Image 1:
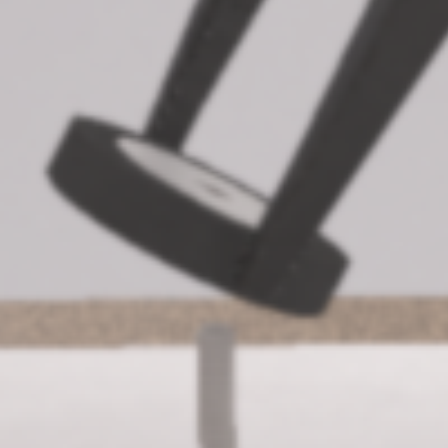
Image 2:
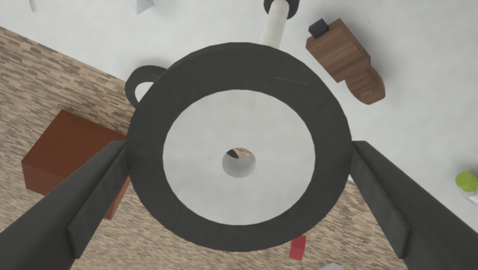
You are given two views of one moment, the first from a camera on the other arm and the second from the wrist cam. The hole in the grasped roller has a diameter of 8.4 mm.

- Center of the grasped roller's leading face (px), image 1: [185, 242]
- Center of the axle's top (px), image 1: [214, 324]
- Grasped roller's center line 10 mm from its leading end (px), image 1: [211, 193]
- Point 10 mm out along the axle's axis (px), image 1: [213, 269]
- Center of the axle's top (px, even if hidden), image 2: [254, 96]
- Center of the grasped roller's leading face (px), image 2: [238, 144]
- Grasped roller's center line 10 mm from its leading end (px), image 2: [238, 161]
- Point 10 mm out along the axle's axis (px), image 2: [247, 121]
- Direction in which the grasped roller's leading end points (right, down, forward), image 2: [0.00, -0.39, 0.92]
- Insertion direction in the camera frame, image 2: [0.22, -0.74, 0.64]
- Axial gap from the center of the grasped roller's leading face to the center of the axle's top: 14.9 mm
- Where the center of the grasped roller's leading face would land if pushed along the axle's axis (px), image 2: [249, 107]
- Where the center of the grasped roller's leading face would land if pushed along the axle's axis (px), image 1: [187, 325]
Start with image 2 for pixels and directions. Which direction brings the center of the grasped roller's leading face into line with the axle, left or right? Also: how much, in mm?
0.5 mm right
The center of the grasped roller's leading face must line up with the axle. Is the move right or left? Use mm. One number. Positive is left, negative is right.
-0.5
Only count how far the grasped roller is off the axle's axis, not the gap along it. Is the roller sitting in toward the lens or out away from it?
out
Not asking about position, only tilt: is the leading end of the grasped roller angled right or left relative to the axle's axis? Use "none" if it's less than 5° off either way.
Left
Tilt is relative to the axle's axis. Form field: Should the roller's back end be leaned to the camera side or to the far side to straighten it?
The back end should be leaned 28° to the far side.
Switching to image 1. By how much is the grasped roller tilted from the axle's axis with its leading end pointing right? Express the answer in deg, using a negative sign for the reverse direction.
-28
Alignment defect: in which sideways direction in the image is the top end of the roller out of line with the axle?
Right
